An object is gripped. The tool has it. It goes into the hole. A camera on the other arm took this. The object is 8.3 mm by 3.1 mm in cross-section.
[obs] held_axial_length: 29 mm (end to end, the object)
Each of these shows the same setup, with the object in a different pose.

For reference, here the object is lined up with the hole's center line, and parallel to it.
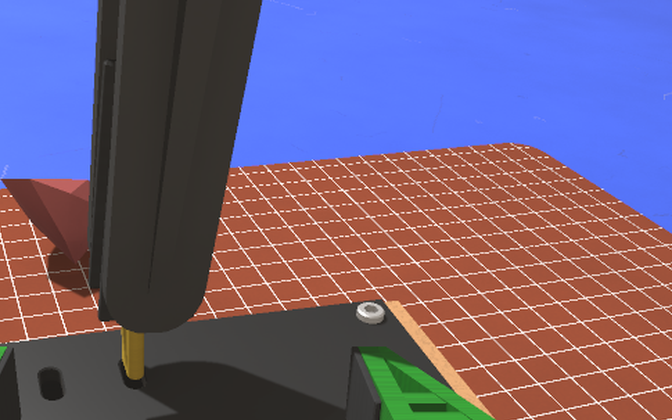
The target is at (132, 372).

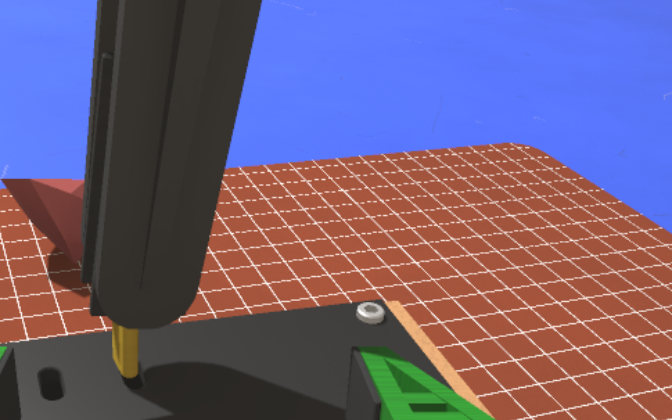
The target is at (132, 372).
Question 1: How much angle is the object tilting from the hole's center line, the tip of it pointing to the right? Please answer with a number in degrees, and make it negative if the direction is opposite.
0
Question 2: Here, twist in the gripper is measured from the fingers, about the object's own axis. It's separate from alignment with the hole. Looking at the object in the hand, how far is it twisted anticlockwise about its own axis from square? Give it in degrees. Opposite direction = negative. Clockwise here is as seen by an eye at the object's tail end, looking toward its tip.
7
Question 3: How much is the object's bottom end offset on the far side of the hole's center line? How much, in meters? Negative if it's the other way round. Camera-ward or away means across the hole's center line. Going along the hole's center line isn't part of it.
-0.0008
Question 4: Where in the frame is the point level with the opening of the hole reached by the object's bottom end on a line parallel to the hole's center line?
(125, 375)
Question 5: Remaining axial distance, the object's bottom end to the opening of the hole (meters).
0.0024 m

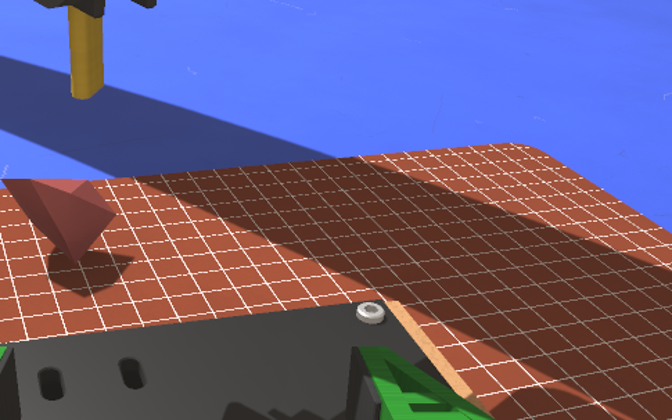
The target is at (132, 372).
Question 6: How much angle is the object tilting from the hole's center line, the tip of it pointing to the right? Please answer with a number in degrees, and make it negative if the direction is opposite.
0
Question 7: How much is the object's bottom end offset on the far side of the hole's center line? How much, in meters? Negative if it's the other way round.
0.0092
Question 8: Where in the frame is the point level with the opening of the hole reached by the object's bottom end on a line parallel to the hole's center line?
(97, 343)
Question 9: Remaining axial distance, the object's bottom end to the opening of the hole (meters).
0.0504 m

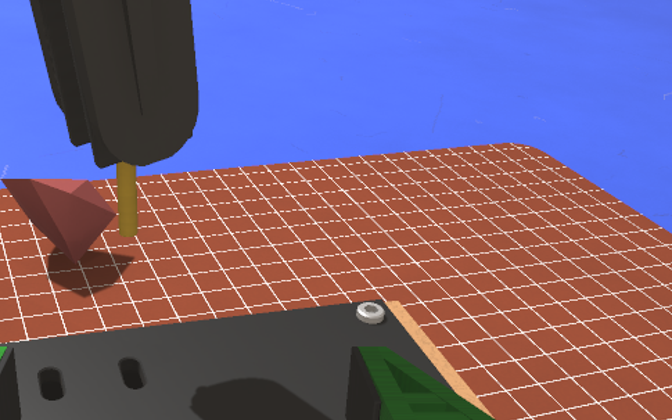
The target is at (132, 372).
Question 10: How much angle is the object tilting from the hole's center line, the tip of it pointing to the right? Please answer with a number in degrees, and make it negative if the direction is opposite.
2
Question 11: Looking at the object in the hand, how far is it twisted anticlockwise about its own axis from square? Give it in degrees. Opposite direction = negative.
-26
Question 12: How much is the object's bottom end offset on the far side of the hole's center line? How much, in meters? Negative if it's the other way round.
0.0039
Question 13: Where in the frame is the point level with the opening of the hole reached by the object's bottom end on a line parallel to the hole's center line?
(129, 359)
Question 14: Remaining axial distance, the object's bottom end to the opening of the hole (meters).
0.0288 m

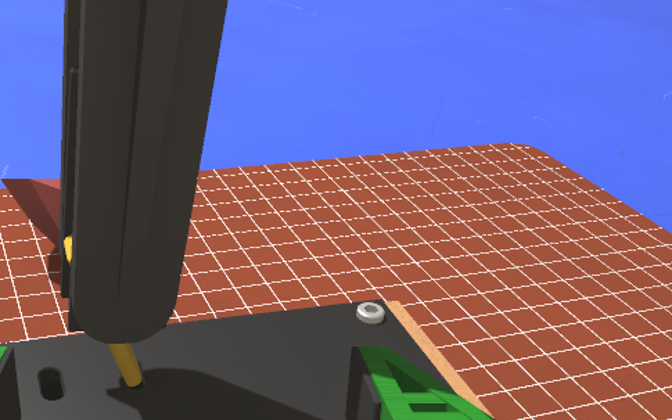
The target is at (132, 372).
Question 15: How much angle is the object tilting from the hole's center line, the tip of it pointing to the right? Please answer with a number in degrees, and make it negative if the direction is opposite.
19
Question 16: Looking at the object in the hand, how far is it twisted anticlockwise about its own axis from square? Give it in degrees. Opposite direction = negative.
-2
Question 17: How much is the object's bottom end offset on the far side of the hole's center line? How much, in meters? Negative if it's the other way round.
-0.0016
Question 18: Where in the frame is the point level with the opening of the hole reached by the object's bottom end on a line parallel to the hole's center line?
(131, 378)
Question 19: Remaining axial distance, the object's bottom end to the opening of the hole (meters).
0.0014 m

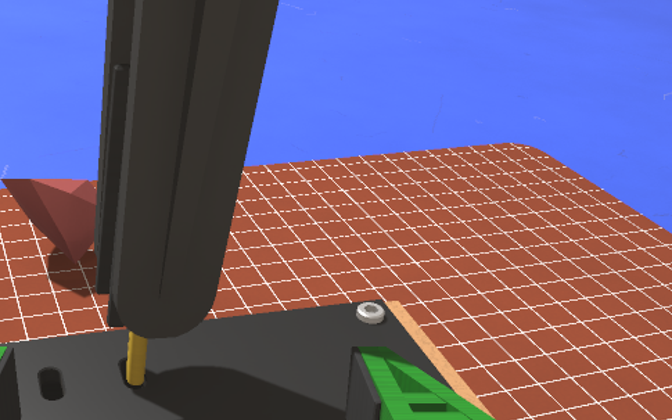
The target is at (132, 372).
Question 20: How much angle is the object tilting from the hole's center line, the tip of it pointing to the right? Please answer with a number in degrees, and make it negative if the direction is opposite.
-4
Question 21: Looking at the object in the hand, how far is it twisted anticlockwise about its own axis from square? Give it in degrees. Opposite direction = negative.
-13
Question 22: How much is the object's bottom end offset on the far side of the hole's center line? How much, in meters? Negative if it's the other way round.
-0.0017
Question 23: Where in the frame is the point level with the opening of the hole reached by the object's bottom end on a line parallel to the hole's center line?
(135, 378)
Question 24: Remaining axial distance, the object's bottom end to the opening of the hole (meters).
0.0016 m

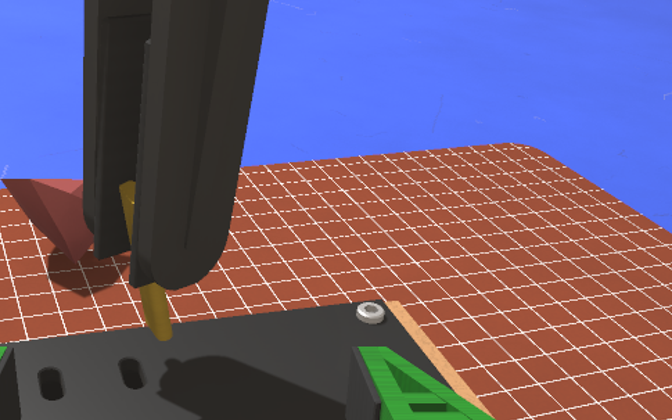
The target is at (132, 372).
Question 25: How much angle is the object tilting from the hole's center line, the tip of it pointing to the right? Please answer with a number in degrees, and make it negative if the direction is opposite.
9
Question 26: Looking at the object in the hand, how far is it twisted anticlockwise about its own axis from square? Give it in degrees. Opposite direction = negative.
-14
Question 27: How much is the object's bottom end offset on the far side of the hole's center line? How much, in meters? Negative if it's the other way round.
0.0038
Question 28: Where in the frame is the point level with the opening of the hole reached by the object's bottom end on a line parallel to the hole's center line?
(158, 360)
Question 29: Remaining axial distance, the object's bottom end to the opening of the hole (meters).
0.0077 m

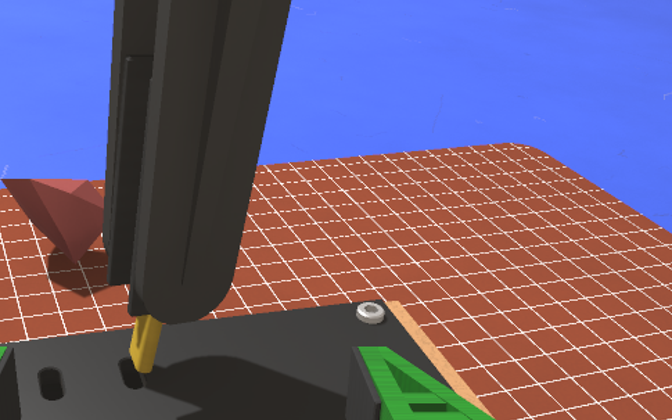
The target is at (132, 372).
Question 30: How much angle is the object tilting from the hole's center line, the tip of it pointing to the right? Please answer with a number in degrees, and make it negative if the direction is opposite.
-10
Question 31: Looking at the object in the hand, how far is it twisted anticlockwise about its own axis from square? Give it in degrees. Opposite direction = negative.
-9
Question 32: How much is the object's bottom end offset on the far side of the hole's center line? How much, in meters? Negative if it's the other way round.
0.0003
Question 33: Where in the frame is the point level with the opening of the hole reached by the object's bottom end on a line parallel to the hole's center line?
(140, 371)
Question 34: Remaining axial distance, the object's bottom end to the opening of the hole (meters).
0.0026 m
